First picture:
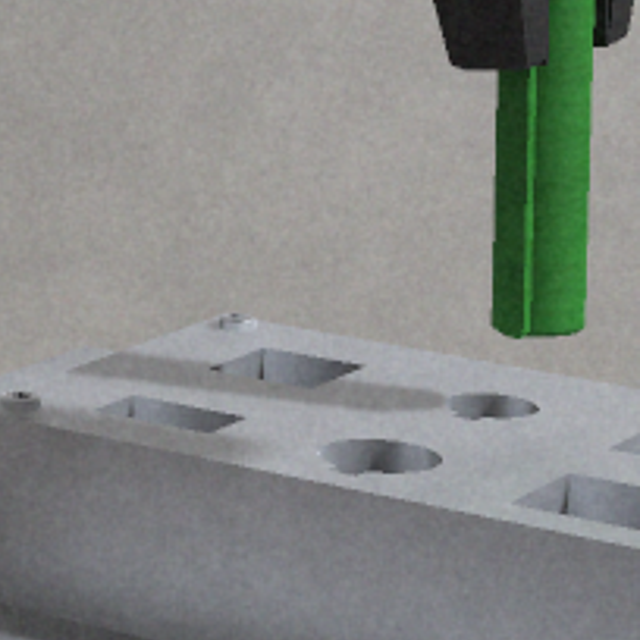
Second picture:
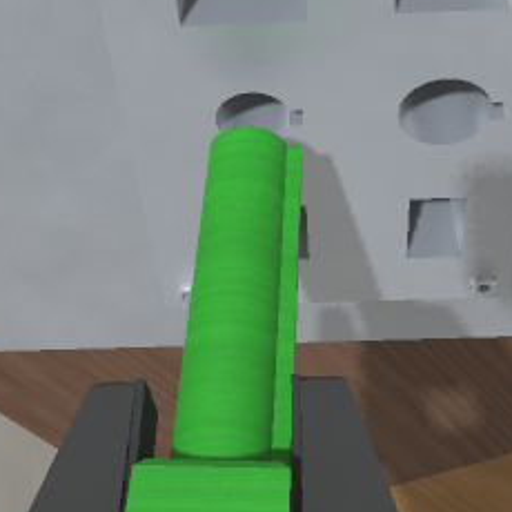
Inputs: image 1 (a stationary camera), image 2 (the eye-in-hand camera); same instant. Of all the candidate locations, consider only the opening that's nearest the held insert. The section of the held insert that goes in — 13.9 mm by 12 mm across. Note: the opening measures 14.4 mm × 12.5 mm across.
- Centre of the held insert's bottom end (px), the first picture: (537, 330)
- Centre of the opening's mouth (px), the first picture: (490, 405)
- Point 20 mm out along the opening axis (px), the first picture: (502, 259)
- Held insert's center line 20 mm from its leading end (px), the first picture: (541, 178)
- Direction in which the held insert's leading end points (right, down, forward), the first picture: [0.03, 0.98, 0.20]
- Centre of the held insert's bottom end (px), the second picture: (249, 147)
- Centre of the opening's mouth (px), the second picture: (253, 119)
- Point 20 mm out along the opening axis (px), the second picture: (249, 219)
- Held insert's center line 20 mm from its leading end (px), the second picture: (239, 269)
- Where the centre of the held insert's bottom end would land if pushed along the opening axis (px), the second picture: (252, 94)
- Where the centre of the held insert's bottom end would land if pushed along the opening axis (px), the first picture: (530, 413)

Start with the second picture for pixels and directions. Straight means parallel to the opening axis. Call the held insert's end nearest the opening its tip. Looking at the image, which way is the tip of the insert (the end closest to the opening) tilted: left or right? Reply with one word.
right

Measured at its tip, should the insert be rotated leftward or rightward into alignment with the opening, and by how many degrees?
Leftward, 2.2°

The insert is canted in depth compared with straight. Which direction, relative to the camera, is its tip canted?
Toward the camera

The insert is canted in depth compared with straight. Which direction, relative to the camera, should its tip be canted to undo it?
Away from the camera

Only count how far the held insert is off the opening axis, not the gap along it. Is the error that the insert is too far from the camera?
No

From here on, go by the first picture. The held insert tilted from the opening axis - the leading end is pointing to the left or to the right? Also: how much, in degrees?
3.2° right

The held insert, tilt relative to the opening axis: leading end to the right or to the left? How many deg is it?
3.2° right
